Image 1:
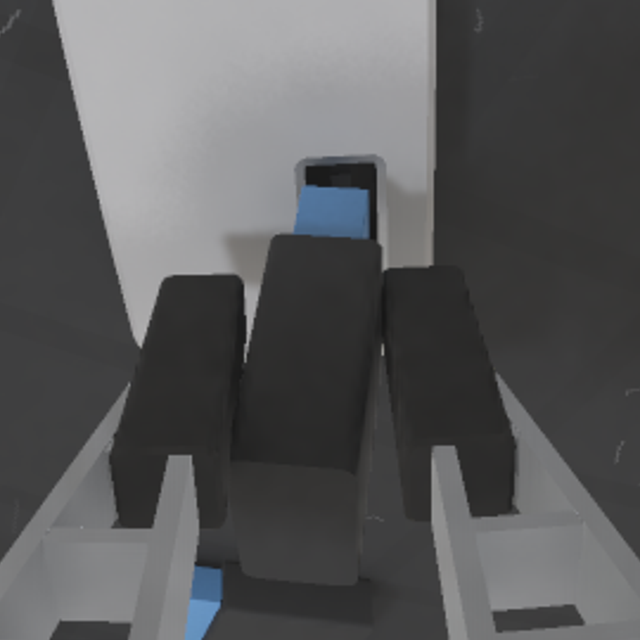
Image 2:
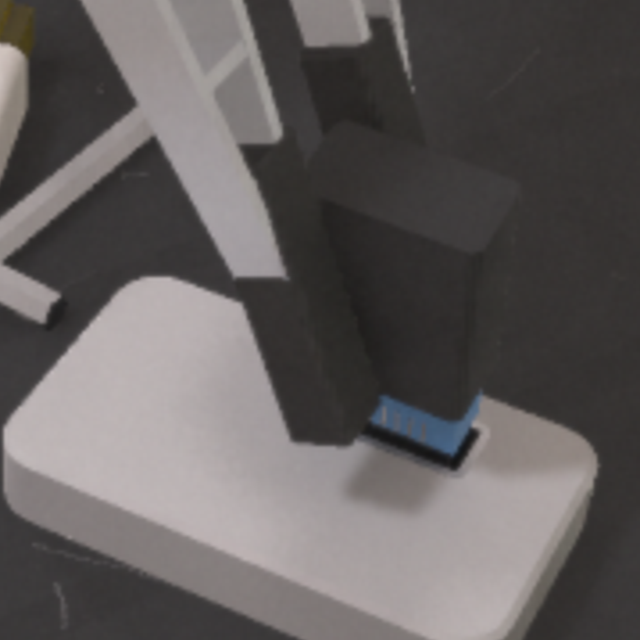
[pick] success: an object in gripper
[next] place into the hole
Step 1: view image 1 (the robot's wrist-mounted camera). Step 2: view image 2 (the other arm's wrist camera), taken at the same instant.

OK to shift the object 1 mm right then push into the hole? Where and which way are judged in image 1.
Not yet. Swing the object's rear end 8.0 deg right, pivoting on its tip. Then make that move, and guide it straight in.
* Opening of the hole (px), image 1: (343, 229)
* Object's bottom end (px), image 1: (337, 250)
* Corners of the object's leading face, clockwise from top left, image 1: (301, 184), (369, 188), (369, 309), (309, 305)
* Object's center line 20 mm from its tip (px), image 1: (317, 383)
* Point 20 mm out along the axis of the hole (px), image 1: (350, 357)
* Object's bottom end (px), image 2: (390, 403)
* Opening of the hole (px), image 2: (391, 420)
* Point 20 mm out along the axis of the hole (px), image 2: (409, 300)
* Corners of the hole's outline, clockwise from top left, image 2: (328, 371), (482, 431), (457, 472), (300, 410)
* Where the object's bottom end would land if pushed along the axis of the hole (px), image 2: (387, 424)
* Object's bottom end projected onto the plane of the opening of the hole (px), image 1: (336, 228)
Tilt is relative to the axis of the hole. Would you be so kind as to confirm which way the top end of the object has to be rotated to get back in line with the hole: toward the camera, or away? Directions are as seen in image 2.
Away
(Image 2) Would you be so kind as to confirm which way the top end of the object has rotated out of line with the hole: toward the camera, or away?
Toward
